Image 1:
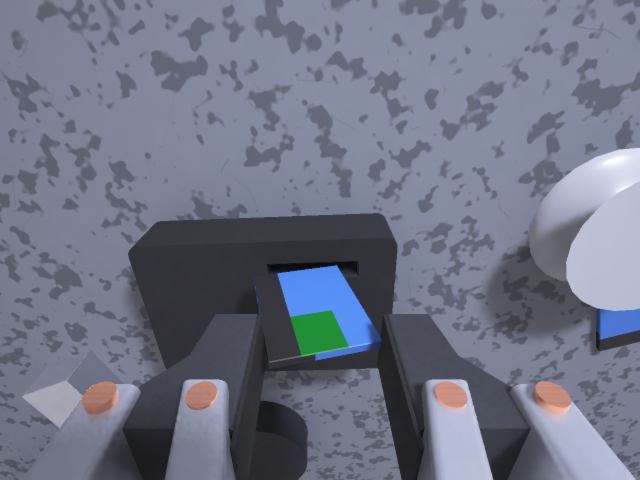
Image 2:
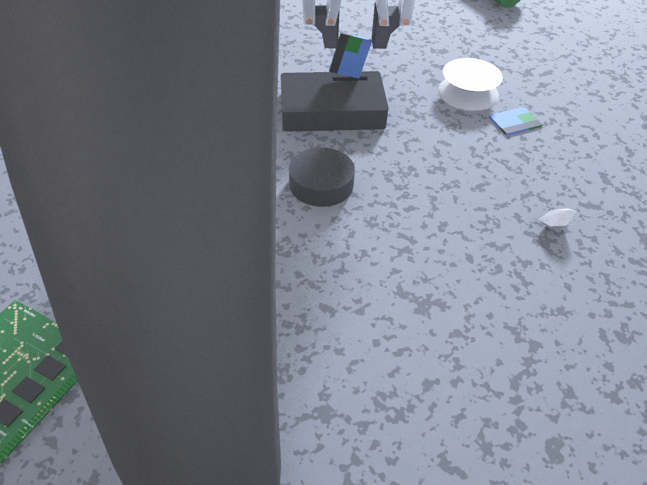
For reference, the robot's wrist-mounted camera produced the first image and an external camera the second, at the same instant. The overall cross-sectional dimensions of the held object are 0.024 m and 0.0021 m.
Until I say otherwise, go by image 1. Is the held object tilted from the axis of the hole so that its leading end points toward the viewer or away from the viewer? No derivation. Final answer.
away
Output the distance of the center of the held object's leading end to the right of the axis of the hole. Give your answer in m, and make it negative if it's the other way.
-0.0046
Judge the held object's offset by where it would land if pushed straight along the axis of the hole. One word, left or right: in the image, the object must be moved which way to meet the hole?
right
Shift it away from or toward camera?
Away
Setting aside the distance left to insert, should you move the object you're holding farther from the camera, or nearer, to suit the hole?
Farther
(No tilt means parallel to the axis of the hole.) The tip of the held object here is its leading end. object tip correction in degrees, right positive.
14
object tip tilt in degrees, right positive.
-14
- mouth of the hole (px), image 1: [312, 270]
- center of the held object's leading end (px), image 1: [296, 273]
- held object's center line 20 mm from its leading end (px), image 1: [313, 317]
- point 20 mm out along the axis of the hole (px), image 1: [311, 315]
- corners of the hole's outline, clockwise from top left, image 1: [266, 265], [357, 262], [356, 275], [268, 278]
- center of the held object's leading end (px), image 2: [343, 74]
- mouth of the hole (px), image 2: [349, 78]
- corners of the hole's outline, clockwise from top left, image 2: [332, 77], [366, 76], [367, 80], [332, 80]
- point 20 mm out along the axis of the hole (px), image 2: [351, 55]
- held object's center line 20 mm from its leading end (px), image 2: [351, 51]
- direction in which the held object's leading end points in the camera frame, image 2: [-0.26, 0.67, 0.69]
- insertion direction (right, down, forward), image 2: [-0.02, 0.67, 0.74]
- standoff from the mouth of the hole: 0.0030 m
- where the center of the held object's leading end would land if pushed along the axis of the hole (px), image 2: [343, 78]
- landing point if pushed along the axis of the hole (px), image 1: [296, 267]
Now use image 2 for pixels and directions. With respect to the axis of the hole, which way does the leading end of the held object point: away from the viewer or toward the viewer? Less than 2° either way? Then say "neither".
toward
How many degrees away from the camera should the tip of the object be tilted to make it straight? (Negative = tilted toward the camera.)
3°
